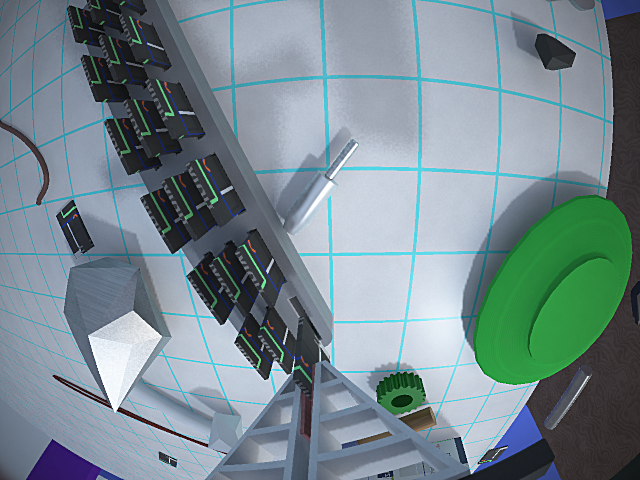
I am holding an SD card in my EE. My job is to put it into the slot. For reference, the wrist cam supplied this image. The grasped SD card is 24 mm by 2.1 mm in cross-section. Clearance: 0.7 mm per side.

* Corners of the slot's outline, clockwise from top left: (288, 299), (295, 297), (321, 338), (314, 340)
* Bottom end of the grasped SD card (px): (315, 337)
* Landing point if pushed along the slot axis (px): (317, 317)
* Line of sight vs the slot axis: 38 degrees
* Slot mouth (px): (305, 320)
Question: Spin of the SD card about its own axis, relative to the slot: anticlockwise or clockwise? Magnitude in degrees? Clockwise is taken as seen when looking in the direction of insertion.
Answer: 0 degrees
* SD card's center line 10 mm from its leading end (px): (314, 354)
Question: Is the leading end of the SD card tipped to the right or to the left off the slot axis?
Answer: Left
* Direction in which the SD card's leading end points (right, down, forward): [0.00, -0.39, 0.92]
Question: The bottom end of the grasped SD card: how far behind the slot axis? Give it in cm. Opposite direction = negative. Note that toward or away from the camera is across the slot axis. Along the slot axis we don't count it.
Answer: -0.25
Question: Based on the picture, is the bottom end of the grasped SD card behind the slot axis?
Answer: No
